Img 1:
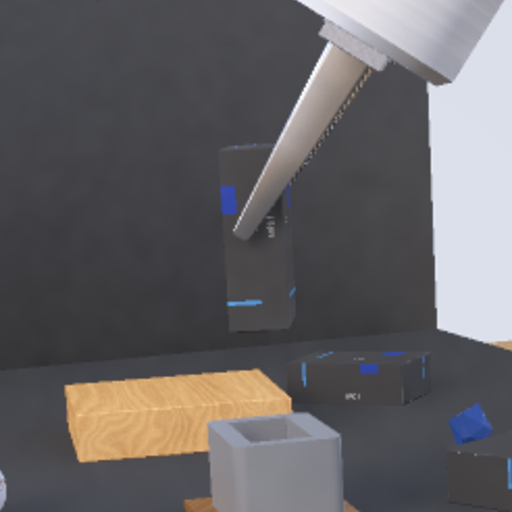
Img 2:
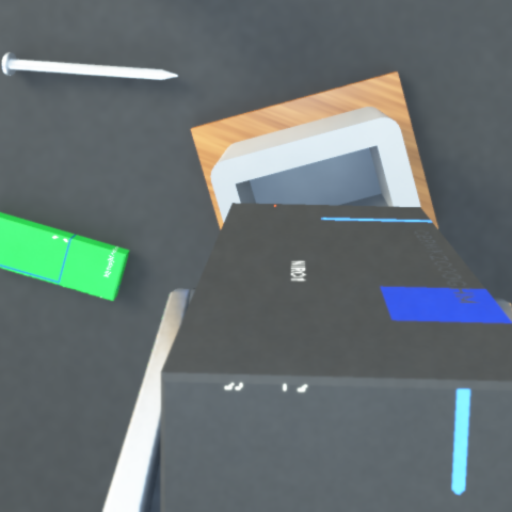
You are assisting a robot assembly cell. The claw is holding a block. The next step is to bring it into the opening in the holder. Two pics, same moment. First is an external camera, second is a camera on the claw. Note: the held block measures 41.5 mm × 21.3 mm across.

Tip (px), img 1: (263, 324)
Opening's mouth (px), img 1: (269, 429)
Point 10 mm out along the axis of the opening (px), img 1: (267, 403)
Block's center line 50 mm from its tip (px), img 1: (255, 188)
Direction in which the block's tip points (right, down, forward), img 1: [0.06, 0.98, 0.18]
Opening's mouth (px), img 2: (316, 201)
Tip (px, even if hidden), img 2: (324, 250)
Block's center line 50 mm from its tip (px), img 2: (344, 388)
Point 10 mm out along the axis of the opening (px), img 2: (317, 211)
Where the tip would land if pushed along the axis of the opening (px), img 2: (317, 202)
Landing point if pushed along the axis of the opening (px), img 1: (269, 429)
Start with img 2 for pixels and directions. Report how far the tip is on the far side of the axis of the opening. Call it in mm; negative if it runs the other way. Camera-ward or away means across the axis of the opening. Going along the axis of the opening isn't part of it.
0.3
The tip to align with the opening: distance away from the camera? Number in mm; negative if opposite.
-0.3
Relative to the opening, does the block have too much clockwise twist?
Yes.
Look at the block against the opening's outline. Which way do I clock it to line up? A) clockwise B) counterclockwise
B
